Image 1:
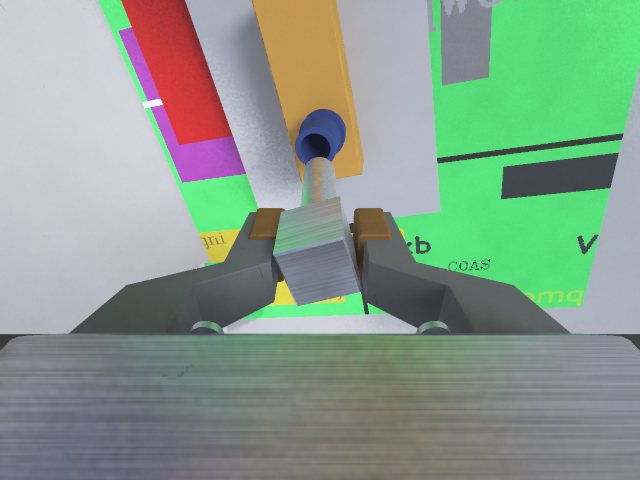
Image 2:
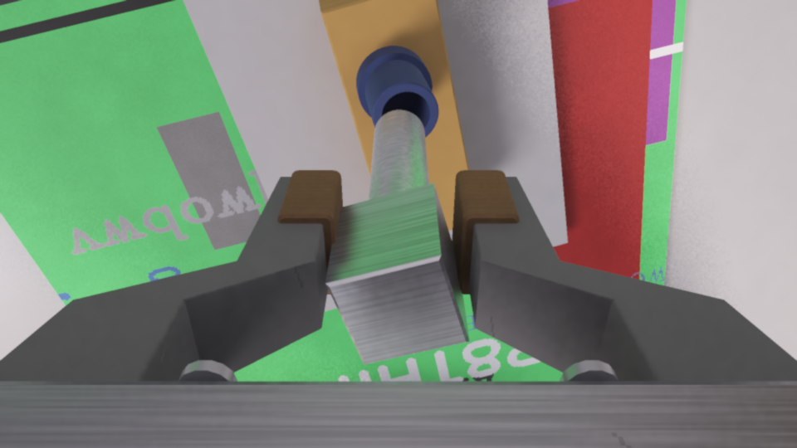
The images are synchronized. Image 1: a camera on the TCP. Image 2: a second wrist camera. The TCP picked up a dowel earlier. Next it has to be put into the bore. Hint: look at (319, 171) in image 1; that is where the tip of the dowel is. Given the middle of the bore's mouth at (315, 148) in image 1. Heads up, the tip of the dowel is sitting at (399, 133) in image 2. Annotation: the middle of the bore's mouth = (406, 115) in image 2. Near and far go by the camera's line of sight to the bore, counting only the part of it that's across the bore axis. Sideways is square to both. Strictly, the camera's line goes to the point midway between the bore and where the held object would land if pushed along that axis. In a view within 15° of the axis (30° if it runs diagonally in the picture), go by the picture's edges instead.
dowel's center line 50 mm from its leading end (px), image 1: (319, 240)
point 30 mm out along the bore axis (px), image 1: (301, 174)
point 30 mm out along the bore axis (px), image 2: (427, 166)
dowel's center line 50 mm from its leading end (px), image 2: (399, 255)
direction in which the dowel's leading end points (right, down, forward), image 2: [0.00, -0.54, 0.84]
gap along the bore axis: 18.4 mm
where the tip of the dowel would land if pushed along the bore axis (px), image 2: (388, 104)
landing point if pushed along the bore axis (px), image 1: (325, 156)

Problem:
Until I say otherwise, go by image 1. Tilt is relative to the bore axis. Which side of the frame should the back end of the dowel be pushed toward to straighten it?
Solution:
Left

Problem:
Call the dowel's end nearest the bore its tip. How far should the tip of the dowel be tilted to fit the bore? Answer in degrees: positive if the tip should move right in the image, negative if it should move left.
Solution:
+8°

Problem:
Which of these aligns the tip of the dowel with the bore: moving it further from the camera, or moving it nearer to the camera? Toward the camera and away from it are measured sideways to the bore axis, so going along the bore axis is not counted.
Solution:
nearer

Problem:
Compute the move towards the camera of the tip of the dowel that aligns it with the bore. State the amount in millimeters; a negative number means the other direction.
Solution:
1.0

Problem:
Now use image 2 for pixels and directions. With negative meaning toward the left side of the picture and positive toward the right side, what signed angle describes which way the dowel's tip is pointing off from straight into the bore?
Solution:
+8°
